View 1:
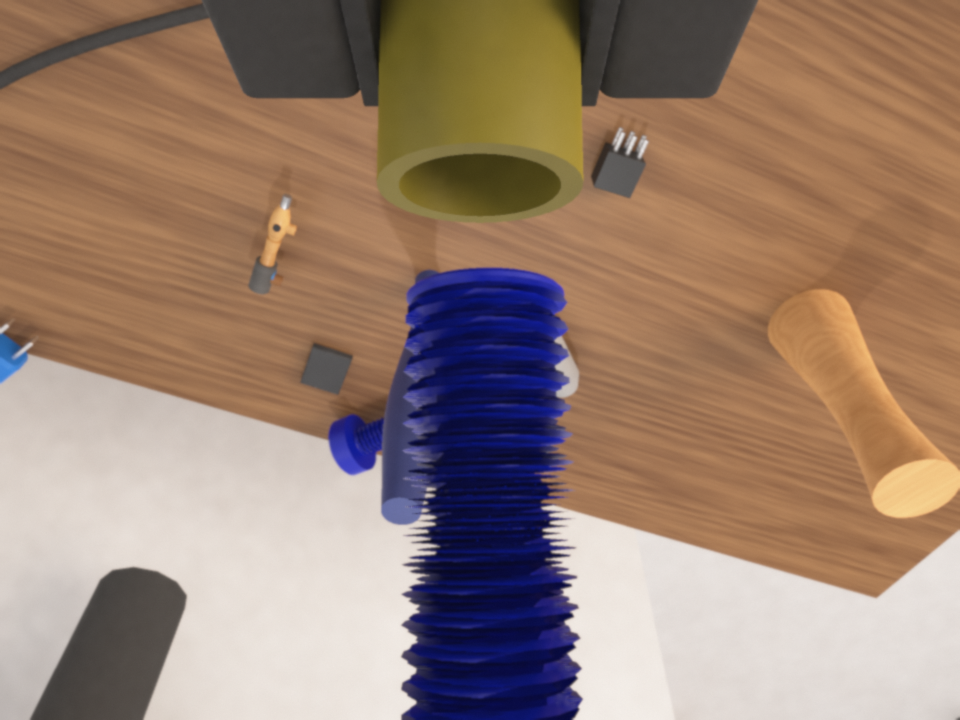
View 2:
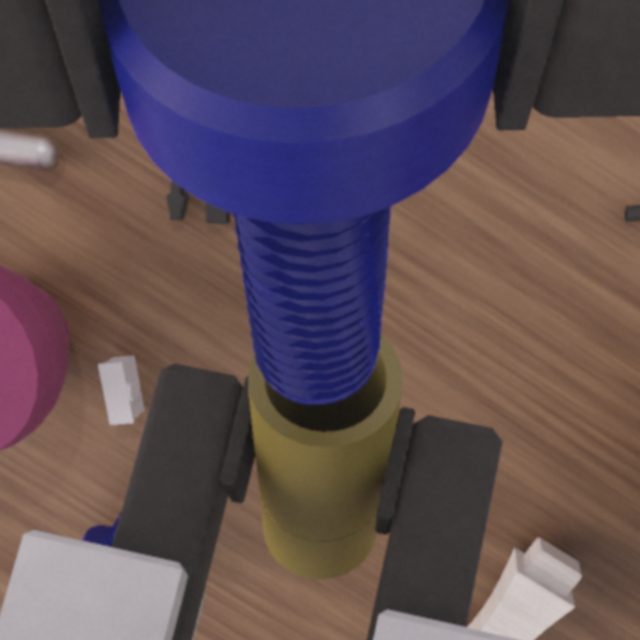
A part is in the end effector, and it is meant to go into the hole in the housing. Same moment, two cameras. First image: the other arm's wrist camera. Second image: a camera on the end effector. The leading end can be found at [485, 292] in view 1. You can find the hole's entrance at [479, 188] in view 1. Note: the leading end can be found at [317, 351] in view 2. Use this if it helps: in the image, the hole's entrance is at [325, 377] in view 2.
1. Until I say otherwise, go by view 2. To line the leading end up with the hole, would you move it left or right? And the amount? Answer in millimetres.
1 mm right
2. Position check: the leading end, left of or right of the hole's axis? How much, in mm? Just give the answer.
1 mm left
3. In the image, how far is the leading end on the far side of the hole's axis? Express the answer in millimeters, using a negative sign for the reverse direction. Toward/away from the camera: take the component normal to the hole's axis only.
-3
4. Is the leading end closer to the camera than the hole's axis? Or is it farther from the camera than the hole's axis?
closer
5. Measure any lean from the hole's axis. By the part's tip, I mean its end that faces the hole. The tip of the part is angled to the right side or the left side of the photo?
It is angled to the right side.
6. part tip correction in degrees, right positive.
-2
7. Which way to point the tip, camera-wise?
Toward the camera.
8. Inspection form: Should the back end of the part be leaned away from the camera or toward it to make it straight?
The back end should be leaned 3° away from the camera.
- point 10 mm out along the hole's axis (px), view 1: [479, 280]
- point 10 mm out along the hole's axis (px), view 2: [326, 338]
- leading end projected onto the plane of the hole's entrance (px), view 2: [316, 398]
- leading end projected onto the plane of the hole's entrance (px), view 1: [485, 175]
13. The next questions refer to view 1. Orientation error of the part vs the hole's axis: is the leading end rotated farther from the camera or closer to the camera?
farther
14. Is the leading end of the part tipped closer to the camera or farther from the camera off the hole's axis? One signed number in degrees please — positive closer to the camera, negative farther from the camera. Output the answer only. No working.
-4
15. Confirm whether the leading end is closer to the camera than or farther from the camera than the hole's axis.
closer
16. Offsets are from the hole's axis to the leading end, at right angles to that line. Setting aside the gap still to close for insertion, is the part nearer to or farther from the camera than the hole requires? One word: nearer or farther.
nearer
